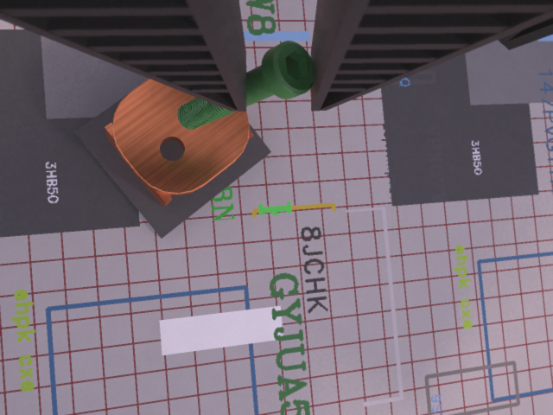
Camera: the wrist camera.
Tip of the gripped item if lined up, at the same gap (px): (180, 127)
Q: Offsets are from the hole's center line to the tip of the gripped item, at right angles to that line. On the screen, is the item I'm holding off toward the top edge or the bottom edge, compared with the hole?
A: top
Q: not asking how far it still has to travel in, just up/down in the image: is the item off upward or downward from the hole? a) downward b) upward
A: b
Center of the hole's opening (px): (172, 148)
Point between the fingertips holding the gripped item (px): (278, 82)
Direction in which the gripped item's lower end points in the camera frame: [-0.62, 0.11, 0.78]
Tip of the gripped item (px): (188, 116)
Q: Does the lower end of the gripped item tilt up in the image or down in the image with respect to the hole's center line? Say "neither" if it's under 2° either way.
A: Down
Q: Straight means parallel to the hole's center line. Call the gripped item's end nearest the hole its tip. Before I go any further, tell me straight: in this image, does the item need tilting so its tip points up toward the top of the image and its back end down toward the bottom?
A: Yes
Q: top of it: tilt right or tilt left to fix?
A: left
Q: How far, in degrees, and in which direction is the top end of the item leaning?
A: 24.4° to the right
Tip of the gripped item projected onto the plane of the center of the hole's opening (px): (178, 140)
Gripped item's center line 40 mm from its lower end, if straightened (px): (205, 77)
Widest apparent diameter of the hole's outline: 25 px
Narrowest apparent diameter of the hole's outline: 24 px
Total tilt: 24.6°
